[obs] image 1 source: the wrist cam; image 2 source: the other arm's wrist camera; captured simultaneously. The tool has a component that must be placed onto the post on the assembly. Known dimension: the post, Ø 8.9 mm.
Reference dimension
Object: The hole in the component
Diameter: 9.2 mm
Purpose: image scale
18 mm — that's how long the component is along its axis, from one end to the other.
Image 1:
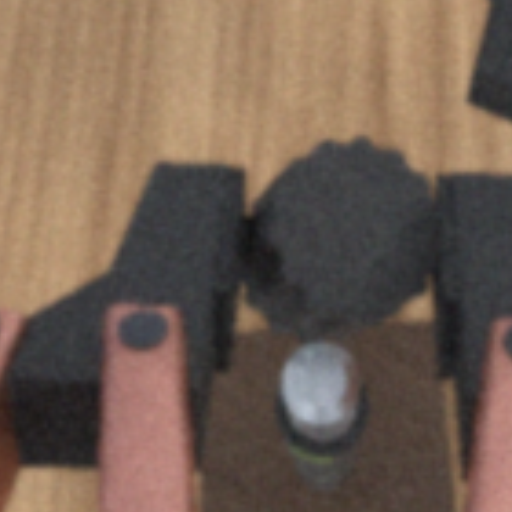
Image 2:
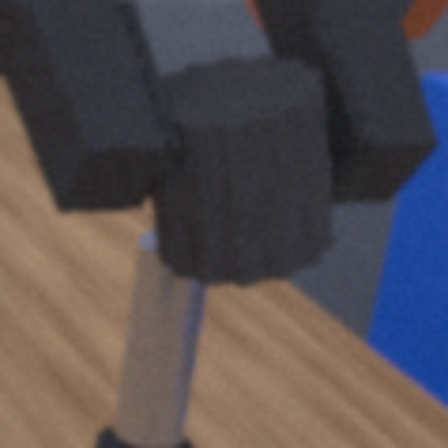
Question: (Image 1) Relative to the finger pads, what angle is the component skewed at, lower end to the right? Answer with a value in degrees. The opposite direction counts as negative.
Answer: -16
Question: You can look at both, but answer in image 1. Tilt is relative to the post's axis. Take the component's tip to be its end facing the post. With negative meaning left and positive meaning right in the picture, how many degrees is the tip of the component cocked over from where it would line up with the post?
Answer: -16°
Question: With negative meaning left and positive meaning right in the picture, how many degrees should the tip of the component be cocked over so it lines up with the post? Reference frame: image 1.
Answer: 16°
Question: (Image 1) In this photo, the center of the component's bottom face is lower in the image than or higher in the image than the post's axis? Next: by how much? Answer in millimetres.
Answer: 13.0 mm higher
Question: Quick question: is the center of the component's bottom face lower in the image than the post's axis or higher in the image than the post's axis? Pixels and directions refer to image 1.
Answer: higher
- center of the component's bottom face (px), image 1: (312, 258)
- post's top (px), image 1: (321, 381)
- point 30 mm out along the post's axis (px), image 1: (319, 342)
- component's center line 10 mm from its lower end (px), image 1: (337, 241)
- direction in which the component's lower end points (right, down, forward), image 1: [-0.27, 0.40, 0.88]
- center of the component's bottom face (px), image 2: (245, 244)
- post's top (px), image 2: (177, 232)
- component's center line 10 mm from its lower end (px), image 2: (236, 160)
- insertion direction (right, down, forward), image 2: [-0.10, 0.91, 0.39]
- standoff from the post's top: 3.5 mm
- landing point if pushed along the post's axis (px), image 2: (240, 274)
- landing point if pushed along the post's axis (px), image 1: (313, 265)
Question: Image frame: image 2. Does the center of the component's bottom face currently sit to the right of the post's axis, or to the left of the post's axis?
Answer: right
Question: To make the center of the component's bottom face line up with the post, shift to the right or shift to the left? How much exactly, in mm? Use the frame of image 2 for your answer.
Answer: 7.7 mm left
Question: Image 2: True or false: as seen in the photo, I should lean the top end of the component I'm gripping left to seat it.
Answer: False
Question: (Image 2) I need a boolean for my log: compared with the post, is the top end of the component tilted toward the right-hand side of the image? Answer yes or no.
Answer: no
